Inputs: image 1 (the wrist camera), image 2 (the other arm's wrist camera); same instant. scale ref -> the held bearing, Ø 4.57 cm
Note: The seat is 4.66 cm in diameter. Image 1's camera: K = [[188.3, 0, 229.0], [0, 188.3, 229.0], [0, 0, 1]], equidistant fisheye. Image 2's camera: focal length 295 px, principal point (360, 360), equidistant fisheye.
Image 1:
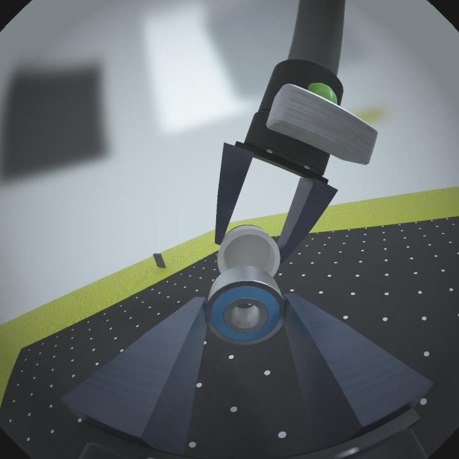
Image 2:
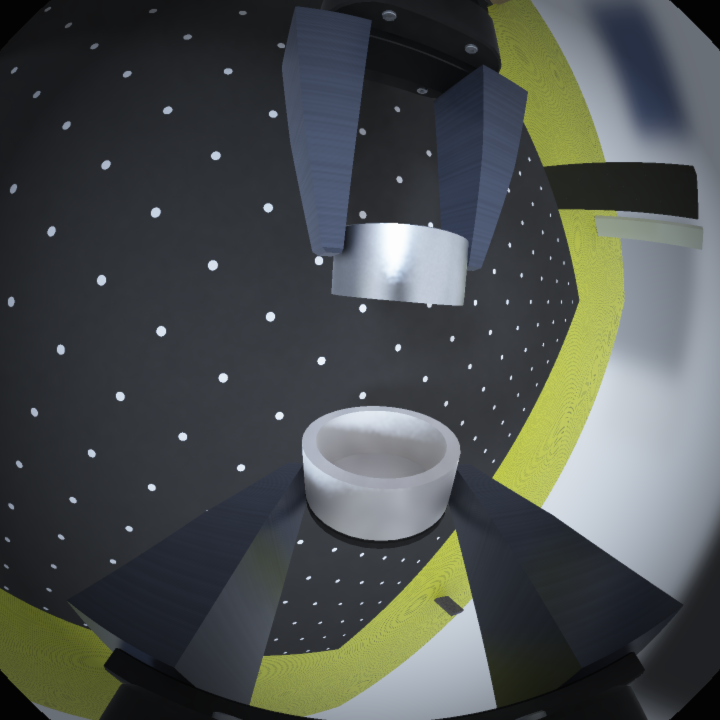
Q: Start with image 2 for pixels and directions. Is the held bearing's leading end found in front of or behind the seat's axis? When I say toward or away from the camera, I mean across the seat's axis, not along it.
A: Behind
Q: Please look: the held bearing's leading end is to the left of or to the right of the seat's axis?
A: Right
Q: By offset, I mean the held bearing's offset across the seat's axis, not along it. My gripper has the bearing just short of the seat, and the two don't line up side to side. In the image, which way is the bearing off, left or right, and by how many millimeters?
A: Right, 2.2 mm
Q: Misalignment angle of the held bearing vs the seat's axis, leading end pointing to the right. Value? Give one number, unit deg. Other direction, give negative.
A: -1
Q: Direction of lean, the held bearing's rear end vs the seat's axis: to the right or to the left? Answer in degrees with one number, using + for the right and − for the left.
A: 1
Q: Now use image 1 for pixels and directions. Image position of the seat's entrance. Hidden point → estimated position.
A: (249, 260)
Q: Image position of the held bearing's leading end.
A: (244, 297)
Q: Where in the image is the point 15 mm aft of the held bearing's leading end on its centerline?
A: (245, 310)
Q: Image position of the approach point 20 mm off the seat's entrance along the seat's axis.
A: (251, 268)
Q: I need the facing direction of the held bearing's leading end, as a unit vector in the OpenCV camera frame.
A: [0.04, -0.16, 0.99]
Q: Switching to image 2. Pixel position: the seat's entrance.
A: (381, 438)
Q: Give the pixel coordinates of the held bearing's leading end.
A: (397, 297)
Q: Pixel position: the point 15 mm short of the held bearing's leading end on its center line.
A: (400, 254)
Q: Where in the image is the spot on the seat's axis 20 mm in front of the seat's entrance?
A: (385, 385)
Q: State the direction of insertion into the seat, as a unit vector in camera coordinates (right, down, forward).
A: [-0.04, 0.96, 0.26]
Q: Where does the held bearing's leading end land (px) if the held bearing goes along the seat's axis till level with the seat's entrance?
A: (388, 423)
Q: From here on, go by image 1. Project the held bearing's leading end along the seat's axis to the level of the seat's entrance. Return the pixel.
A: (241, 270)
